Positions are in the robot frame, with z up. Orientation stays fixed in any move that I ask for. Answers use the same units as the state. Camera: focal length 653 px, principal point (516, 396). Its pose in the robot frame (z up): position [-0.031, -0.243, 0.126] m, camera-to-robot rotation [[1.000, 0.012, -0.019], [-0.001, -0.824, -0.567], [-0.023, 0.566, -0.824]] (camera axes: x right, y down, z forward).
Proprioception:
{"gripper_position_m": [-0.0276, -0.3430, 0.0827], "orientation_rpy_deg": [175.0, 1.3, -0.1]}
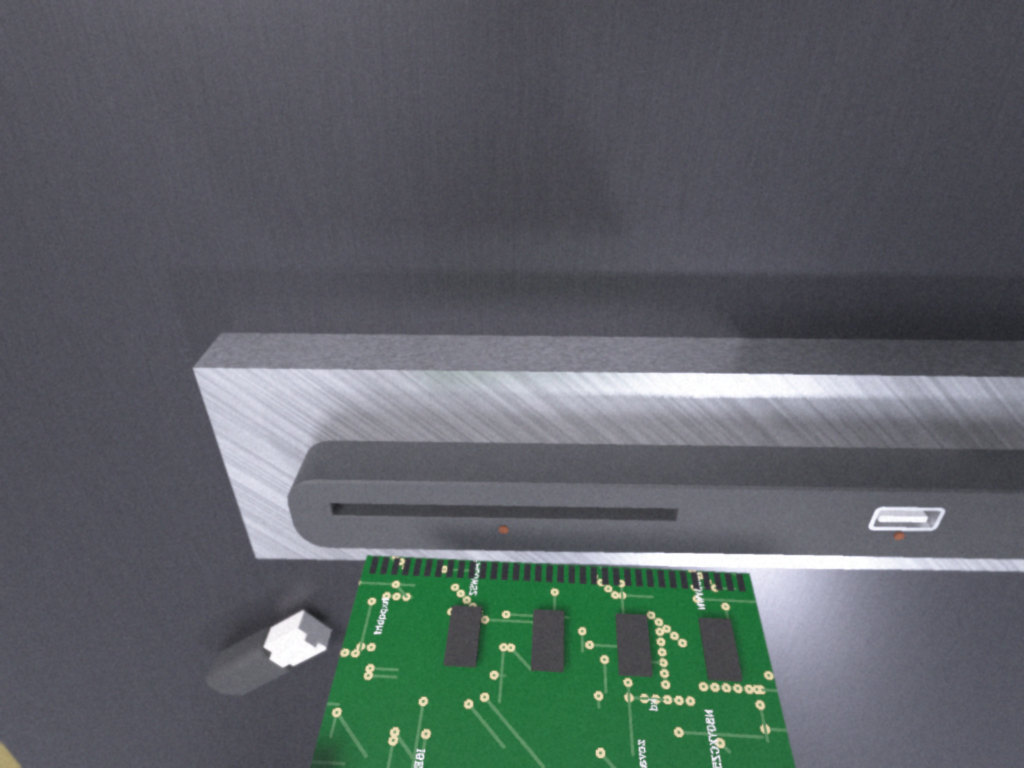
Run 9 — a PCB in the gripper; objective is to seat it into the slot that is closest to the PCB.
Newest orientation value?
[175.0, 1.3, -0.1]
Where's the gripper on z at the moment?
0.0827 m
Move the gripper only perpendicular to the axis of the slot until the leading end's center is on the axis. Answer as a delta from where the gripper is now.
[-0.0102, -0.0031, 0.0000]
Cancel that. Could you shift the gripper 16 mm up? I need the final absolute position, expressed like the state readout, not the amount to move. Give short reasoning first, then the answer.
Now at [-0.0276, -0.3430, 0.0827]
Move by [0.0000, 0.0000, 0.0160]
x: -0.0276 + 0.0000 = -0.0276
y: -0.3430 + 0.0000 = -0.3430
z: 0.0827 + 0.0160 = 0.0987
So: [-0.0276, -0.3430, 0.0987]
